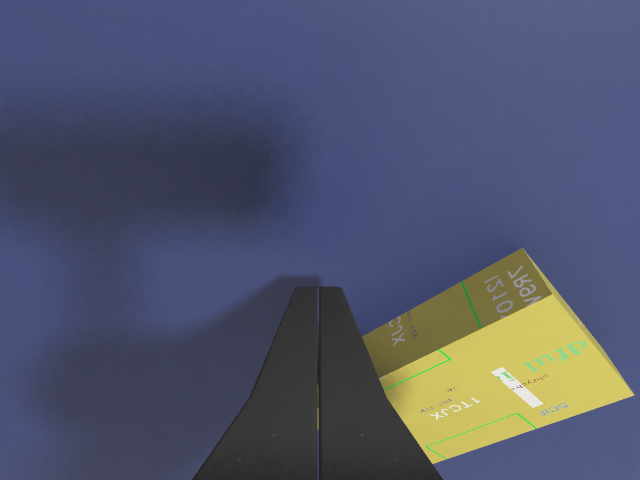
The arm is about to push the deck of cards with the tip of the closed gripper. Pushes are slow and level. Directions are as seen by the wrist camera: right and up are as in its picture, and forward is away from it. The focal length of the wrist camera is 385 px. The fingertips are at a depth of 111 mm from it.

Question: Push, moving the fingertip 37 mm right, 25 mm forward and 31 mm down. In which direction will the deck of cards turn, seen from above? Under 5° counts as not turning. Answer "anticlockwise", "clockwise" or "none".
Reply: none

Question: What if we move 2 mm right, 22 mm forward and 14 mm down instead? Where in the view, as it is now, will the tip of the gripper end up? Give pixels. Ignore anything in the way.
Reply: (323, 325)

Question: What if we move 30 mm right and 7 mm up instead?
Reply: (423, 269)

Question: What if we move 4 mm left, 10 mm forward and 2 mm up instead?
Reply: (305, 280)
